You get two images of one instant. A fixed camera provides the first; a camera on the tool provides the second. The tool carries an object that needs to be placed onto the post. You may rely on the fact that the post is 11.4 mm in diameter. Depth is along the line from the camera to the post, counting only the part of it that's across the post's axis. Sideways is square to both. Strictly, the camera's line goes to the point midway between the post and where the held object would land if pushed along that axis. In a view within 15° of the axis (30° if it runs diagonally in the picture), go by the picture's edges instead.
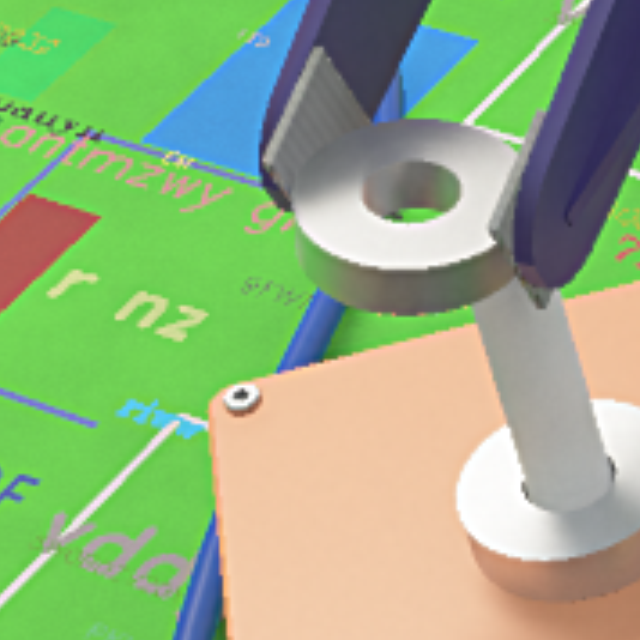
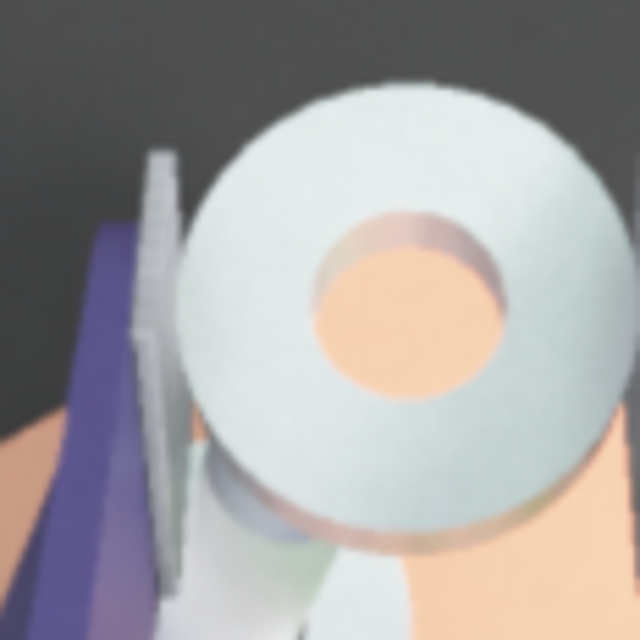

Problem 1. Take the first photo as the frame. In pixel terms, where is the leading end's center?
(415, 240)
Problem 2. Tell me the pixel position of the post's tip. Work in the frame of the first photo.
(497, 238)
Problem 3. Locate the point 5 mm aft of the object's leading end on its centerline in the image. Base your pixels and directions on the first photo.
(412, 208)
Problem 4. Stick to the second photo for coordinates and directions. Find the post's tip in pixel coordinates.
(292, 452)
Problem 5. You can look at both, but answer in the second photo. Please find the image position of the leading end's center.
(408, 338)
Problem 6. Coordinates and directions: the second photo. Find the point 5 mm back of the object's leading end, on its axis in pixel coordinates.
(408, 315)
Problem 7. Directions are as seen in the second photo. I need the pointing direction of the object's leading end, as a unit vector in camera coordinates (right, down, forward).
[0.00, 0.30, 0.95]
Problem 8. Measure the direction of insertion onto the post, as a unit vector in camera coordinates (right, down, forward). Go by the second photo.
[-0.16, 0.37, 0.92]
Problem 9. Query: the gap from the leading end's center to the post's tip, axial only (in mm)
4.2 mm
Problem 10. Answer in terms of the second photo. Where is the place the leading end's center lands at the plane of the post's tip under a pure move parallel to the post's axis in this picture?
(398, 360)
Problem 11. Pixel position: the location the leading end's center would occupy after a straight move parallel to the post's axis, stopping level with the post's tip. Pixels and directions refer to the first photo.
(423, 266)
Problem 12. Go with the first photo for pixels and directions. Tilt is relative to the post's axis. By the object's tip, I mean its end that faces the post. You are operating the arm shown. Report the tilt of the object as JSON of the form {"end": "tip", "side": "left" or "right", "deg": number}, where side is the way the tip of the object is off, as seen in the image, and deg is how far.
{"end": "tip", "side": "left", "deg": 10}
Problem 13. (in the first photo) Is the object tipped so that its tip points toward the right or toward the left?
Its tip points toward the left.
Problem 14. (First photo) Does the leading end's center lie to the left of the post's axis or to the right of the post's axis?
left
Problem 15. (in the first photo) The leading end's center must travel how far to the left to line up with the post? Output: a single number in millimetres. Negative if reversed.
-10.0
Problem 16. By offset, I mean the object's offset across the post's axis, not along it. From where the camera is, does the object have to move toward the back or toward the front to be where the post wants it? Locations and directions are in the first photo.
back
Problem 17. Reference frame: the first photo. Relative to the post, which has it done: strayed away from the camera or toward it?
toward
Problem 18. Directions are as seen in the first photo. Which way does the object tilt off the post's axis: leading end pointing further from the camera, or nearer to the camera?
further
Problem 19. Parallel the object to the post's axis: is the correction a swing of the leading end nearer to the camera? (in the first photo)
yes
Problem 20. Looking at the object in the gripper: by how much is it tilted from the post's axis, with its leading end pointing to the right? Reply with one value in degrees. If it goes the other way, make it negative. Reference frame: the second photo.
+7
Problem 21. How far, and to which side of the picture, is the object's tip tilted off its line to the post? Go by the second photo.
7° to the right
